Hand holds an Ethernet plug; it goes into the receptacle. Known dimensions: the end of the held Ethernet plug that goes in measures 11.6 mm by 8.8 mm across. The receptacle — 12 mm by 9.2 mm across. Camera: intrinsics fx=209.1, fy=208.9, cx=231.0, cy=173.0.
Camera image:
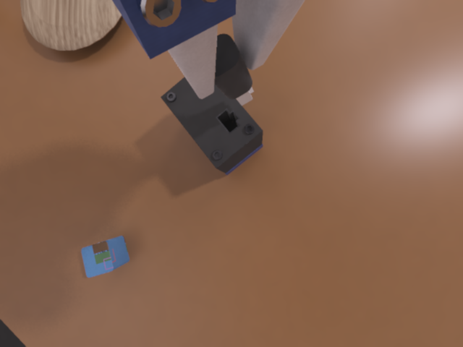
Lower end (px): (242, 93)
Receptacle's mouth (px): (228, 121)
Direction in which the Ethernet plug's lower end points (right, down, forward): [0.25, -0.05, 0.97]
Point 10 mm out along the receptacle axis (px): (225, 115)
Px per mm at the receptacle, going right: 1.7
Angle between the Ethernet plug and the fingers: 20.7°
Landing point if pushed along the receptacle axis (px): (244, 102)
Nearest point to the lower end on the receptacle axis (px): (224, 113)
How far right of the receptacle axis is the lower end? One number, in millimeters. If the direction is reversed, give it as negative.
+12.0
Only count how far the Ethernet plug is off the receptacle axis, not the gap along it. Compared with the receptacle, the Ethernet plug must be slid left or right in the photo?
Left
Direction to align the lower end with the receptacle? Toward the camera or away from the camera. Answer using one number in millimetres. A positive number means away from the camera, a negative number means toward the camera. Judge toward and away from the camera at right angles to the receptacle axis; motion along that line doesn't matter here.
-7.8
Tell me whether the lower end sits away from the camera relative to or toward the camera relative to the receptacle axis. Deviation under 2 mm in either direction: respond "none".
Away
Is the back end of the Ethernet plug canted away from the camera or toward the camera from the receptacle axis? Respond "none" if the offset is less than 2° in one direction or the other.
Toward
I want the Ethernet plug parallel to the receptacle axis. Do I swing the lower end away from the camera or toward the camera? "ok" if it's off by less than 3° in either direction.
Toward
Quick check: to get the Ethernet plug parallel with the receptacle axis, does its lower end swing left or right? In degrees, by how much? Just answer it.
Left, 9.1°
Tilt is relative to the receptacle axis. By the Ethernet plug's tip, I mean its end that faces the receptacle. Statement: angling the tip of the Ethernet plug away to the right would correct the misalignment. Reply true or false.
false
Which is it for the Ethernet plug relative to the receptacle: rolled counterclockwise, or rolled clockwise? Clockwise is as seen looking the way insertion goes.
Clockwise
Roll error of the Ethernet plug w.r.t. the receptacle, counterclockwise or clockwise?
Clockwise
